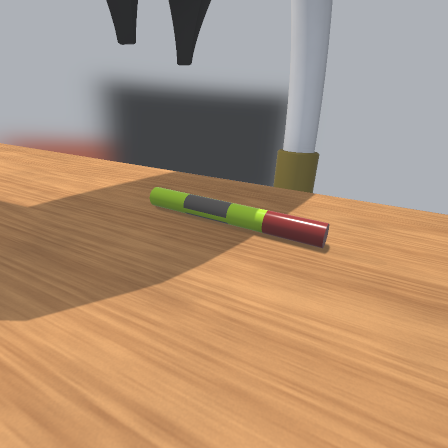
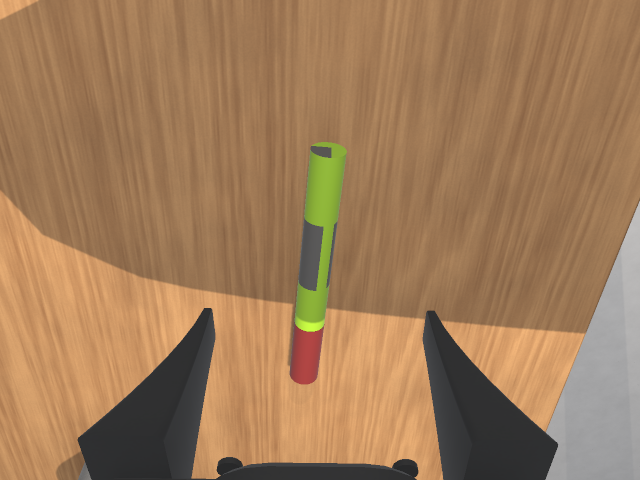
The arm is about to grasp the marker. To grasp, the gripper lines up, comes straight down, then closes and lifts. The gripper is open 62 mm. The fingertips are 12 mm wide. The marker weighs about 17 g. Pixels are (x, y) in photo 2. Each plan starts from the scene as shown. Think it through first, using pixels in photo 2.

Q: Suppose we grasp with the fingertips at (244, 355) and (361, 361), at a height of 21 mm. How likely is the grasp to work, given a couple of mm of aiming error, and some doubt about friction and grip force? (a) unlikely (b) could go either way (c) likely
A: Way in: clear.
Between the pads: nothing. They close 5 mm short of it.
Answer: a

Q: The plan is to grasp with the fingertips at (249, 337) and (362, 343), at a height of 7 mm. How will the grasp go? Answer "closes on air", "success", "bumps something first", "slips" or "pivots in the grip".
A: Way in: clear.
The fingers overlap it by 9 mm from their tips.
Width at the pads: 16 mm
Once gripped, the pads press on it head-on.
Weight: about 17 g
Center of mass: (314, 277), 44 mm horizontally from the middle of where it's gripped
The pads can hold that.
Answer: success

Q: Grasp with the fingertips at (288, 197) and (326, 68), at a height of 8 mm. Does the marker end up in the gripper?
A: Way in: clear.
The fingers overlap it by 6 mm from their tips.
They only catch its edge, so the first finger pushes it aside.
Answer: No.
